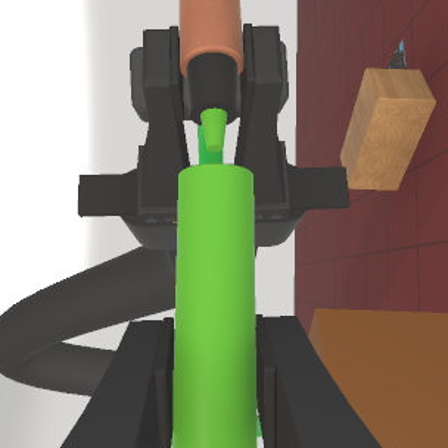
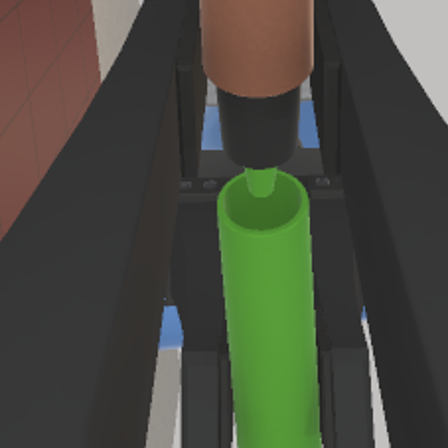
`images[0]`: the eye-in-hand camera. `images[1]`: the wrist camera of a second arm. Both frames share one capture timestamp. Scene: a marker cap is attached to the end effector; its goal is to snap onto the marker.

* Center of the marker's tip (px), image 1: [215, 148]
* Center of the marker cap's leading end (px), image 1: [216, 175]
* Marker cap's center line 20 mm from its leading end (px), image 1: [215, 273]
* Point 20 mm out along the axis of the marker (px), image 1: [218, 233]
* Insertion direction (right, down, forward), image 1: [-0.03, -0.95, 0.33]
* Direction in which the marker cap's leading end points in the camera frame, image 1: [0.01, -0.97, 0.24]
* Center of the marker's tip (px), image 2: [261, 187]
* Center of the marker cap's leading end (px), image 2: [262, 199]
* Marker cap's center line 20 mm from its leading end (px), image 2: [269, 300]
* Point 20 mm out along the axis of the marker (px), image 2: [263, 289]
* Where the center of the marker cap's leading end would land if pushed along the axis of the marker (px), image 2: [261, 150]
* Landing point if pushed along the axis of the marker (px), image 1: [214, 132]
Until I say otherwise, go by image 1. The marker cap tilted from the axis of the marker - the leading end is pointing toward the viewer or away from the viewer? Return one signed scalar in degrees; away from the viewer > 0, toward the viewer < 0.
-5
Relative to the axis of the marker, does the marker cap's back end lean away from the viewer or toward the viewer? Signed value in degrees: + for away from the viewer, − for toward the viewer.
+5
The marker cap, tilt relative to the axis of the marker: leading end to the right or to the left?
Right
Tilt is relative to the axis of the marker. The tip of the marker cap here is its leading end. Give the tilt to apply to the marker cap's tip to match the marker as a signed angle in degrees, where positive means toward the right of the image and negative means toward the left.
-2°
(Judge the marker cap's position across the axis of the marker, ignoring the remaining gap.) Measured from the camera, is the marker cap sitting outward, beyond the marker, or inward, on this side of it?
Inward
